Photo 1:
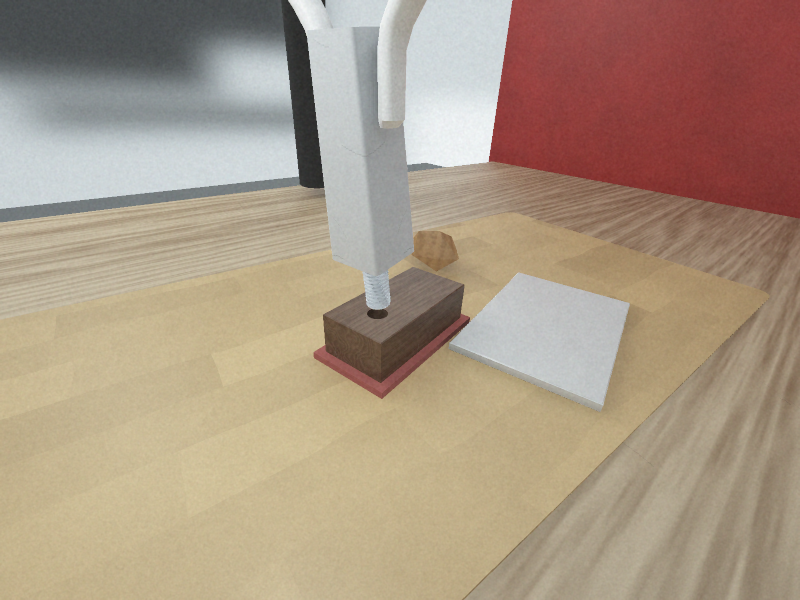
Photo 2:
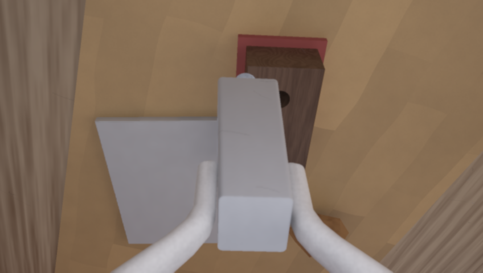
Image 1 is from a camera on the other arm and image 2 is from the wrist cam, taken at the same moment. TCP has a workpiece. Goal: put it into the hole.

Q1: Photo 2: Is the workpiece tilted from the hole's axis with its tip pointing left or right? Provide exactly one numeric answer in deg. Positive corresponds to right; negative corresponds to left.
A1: -1

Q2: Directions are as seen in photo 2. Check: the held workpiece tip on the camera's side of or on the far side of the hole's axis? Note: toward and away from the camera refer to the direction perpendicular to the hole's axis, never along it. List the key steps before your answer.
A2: Photo 2: tip at (245, 83), hole at (279, 99)
Photo 1: tip at (378, 303), hole at (377, 313)
Let g be the gap along the axis, d the offset away from photo 2's camera, and s the offset to the right in photo 2
s ≈ -15.3 mm
In photo 2 it looks -9.4 mm out along the axis: 0.54 g + 0.84 d + 0.06 s = -9.4
In photo 1 it looks 4.2 mm out along the axis: 0.85 g + 0.45 d + 0.27 s = 4.2
Solving: g = 23.0 mm, d = -24.9 mm
Answer: camera's side

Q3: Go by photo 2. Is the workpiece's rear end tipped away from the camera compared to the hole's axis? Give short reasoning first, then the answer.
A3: Tip at (245, 83)
50 mm back along its center line: (248, 142)
If it were straight, that would be at (247, 158)
The difference has a component of 15.4 px towards the camera
At about 2.34 px/mm, that's 15.4 / 2.34 = 6.6 mm
Its rear end leans asin(6.6 / 50) = 8° that way, so its tip points away from the camera
Answer: no
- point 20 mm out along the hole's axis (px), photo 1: (377, 278)
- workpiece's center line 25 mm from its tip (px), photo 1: (373, 248)
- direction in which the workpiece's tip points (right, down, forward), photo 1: [0.04, 0.81, 0.59]
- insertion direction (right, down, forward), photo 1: [-0.04, 0.87, 0.50]
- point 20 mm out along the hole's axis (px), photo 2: (283, 122)
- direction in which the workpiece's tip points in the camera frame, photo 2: [-0.02, -0.50, 0.87]
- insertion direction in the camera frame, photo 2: [-0.01, -0.61, 0.79]
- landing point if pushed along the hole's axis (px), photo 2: (244, 58)
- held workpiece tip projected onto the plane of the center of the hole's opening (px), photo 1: (378, 348)
